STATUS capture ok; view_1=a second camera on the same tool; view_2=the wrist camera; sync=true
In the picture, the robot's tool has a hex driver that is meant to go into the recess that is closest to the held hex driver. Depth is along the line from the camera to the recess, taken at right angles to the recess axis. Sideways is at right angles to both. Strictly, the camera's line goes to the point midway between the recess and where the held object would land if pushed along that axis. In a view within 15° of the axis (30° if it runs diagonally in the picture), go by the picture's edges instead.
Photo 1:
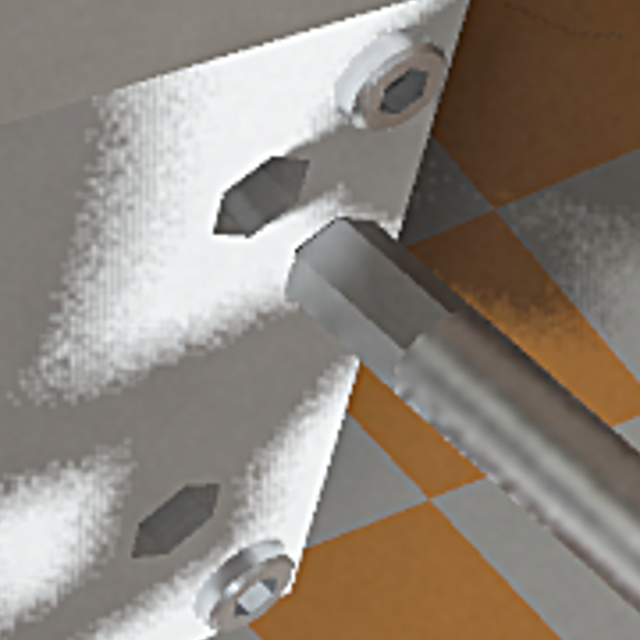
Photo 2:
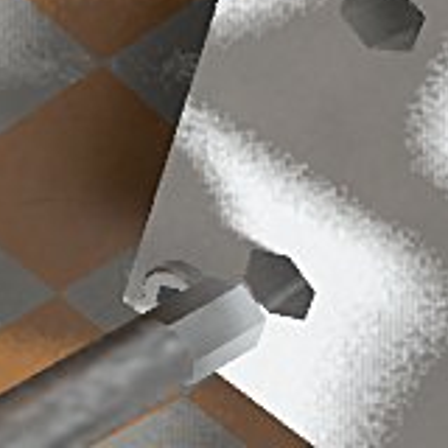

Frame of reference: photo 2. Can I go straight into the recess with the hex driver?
Yes. It's lined up and straight, so push it straight in.
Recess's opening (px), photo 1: [261, 196]
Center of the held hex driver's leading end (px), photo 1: [325, 252]
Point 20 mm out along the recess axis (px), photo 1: [486, 397]
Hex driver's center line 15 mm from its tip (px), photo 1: [496, 404]
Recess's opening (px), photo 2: [278, 284]
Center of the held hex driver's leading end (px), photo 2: [235, 309]
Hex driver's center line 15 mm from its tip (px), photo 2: [118, 377]
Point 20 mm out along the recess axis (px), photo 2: [124, 373]
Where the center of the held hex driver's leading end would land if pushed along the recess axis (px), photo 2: [277, 284]
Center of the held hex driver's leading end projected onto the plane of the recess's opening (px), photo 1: [262, 195]
